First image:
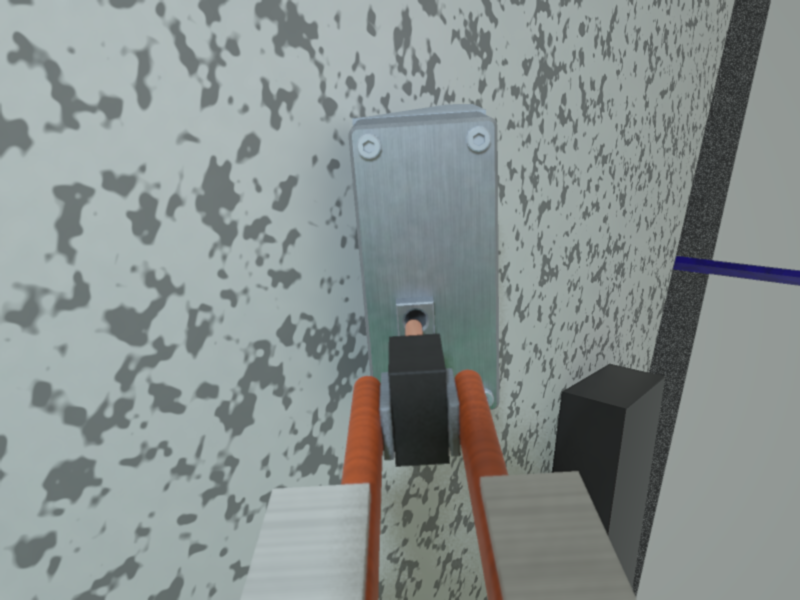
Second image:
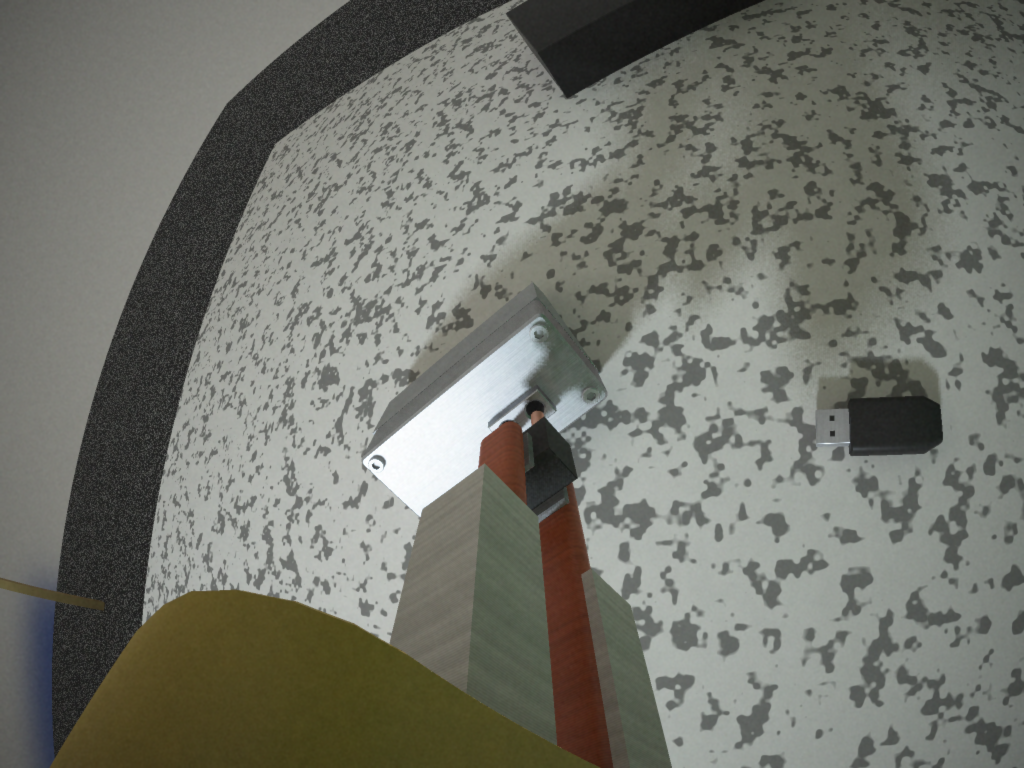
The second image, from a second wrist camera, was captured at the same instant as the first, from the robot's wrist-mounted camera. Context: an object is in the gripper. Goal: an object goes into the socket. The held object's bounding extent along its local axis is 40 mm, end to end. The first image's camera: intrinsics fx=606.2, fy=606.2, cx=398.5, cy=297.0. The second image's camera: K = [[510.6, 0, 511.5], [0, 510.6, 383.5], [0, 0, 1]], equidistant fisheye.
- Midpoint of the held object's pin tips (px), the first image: (414, 346)
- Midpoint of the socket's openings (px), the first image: (416, 339)
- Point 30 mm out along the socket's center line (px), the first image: (421, 388)
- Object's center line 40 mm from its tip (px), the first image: (420, 420)
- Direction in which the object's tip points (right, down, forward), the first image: [-0.01, -0.35, 0.94]
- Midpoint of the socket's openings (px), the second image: (522, 419)
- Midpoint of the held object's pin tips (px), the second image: (524, 427)
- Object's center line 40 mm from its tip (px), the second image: (528, 488)
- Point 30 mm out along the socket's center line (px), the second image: (524, 460)
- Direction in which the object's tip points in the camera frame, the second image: [-0.01, -0.35, 0.94]
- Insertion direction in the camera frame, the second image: [-0.01, -0.35, 0.94]
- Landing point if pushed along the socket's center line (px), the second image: (523, 421)
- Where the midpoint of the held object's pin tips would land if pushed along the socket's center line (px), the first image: (414, 339)
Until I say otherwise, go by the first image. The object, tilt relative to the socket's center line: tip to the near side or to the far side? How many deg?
0.0°
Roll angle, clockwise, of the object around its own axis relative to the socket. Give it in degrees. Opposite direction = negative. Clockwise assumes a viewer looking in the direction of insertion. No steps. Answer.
0.0
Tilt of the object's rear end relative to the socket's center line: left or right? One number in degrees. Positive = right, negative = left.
0.0
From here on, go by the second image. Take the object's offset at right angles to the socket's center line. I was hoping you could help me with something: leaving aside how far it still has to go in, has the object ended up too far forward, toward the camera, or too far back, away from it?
back
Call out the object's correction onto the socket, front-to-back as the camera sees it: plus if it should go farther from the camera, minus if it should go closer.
-1 mm
